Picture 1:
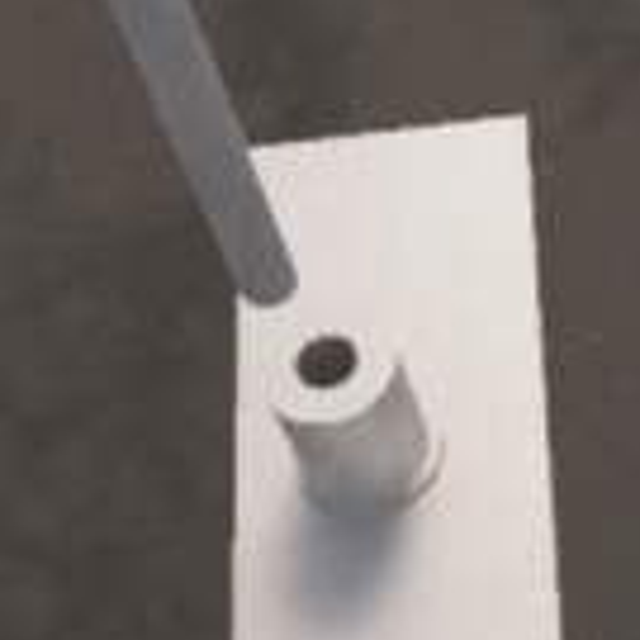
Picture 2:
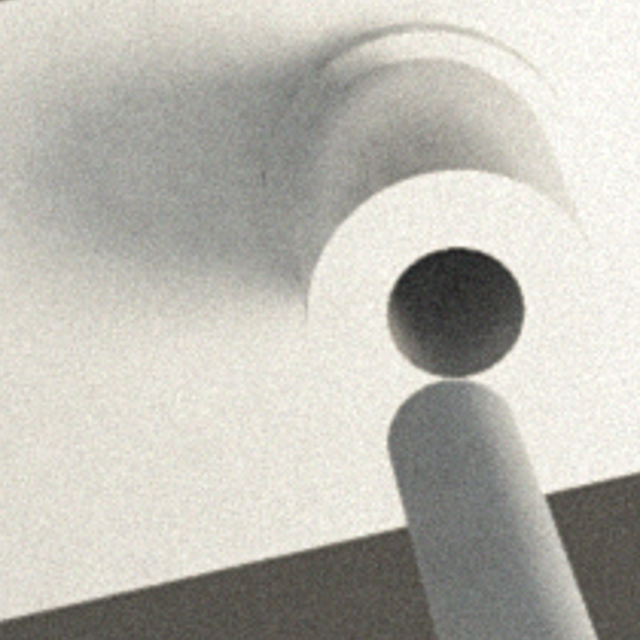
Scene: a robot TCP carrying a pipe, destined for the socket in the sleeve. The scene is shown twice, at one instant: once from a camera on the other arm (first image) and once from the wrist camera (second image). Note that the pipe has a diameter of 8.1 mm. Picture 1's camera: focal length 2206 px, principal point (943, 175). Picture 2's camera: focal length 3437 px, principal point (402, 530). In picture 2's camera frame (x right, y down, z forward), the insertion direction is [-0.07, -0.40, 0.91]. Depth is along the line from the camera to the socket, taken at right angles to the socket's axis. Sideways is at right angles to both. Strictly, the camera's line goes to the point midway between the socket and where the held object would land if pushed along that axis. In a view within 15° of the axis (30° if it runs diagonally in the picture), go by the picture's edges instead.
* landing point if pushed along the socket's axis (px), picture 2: (419, 293)

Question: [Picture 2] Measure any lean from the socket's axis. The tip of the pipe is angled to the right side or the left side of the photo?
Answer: It is angled to the left side.
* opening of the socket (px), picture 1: (326, 361)
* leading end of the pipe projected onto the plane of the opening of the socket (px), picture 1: (313, 376)

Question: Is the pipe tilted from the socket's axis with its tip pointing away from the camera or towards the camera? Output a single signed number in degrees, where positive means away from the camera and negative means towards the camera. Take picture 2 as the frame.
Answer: -1
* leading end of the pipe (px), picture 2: (452, 440)
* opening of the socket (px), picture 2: (455, 313)
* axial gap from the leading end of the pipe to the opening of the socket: 27 mm
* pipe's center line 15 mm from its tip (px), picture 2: (484, 538)
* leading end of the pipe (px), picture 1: (269, 284)
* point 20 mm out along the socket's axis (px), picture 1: (296, 294)

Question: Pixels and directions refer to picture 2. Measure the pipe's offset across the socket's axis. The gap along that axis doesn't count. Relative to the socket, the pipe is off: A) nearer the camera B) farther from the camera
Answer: A
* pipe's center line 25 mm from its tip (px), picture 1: (225, 180)

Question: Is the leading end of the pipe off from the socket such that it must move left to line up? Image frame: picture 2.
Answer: no

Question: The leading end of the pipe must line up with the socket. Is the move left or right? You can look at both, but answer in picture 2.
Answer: right
